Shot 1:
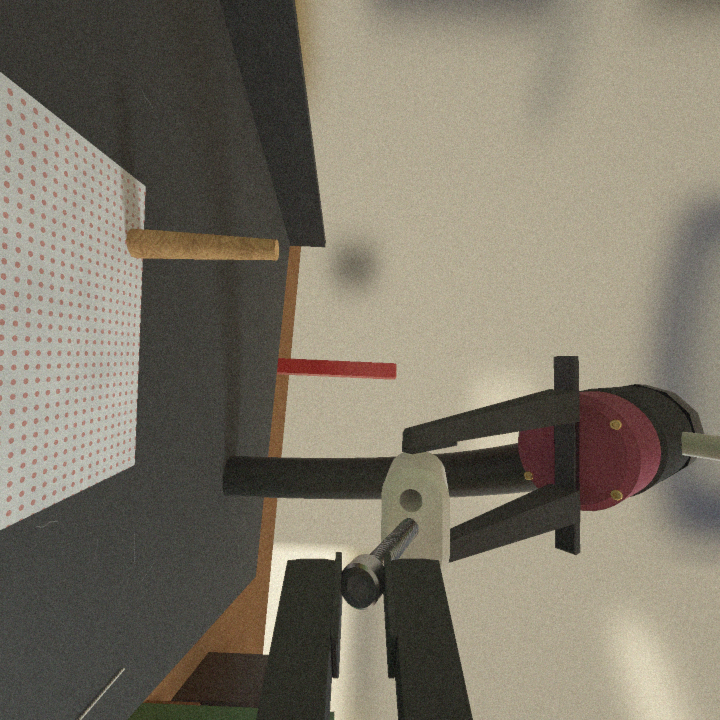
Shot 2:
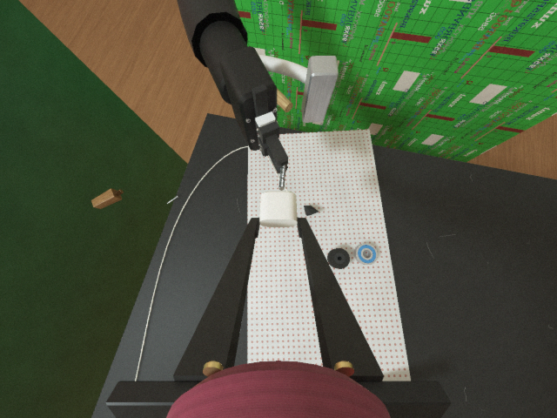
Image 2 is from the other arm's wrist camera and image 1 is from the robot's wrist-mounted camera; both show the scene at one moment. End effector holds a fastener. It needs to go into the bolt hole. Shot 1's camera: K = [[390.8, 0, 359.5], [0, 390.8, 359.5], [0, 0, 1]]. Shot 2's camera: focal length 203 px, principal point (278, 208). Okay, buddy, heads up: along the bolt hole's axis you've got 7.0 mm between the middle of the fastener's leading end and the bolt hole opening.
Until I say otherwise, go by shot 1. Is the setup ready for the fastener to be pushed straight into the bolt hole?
Not yet. Tilt the fastener's tail end 13° right and 3° farther from the camera, pivoting on its leading end. Shift the fastener 1 mm left and 5 mm closer to the camera. Then push it straight in.
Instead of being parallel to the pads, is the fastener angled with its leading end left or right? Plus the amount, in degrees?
Right, 22°
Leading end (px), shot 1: (410, 527)
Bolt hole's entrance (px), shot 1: (411, 500)
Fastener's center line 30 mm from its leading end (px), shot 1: (368, 575)
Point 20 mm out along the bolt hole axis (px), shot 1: (407, 530)
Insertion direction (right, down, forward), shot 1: [0.17, 0.02, 0.99]
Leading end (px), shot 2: (281, 188)
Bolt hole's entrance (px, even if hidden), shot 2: (286, 195)
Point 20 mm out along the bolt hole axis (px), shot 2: (286, 176)
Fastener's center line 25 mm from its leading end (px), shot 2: (283, 169)
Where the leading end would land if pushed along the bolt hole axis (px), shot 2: (281, 195)
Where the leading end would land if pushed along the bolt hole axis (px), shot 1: (411, 517)
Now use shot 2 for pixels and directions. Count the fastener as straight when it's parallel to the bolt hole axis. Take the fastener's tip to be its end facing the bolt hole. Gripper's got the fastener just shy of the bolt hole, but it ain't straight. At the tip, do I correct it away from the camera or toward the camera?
Away
